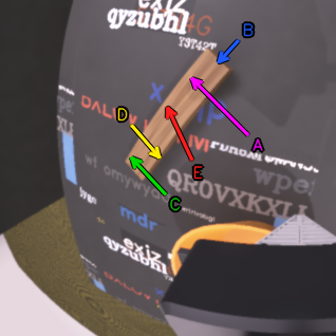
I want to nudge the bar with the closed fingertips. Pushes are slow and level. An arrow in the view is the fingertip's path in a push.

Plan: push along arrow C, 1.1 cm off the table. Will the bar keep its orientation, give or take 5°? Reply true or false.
false
